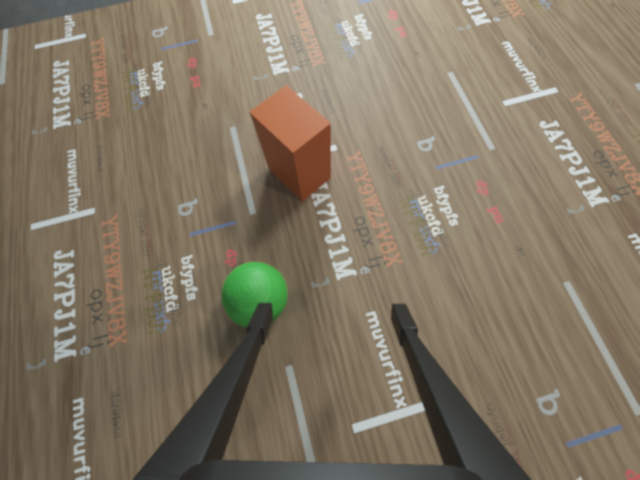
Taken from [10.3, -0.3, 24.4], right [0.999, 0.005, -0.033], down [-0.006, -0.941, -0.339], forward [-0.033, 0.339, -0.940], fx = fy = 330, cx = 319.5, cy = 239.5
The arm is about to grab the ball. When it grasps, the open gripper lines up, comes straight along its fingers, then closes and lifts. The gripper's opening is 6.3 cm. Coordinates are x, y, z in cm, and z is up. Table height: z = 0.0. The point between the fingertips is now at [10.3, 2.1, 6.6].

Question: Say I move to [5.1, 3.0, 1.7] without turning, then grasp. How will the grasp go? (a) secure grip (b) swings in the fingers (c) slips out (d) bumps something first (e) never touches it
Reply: a

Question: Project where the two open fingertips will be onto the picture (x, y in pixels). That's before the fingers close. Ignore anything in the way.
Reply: [211, 307] and [302, 308]

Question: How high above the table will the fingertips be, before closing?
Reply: 1.7 cm
